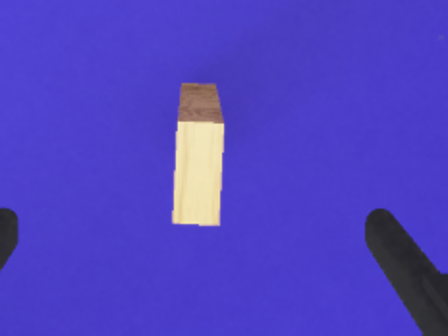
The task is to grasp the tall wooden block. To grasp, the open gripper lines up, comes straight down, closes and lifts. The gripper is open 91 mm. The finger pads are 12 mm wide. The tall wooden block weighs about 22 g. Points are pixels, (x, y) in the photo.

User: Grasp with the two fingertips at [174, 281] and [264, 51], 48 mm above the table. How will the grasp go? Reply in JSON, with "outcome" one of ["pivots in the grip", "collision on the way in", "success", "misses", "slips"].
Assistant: {"outcome": "slips"}
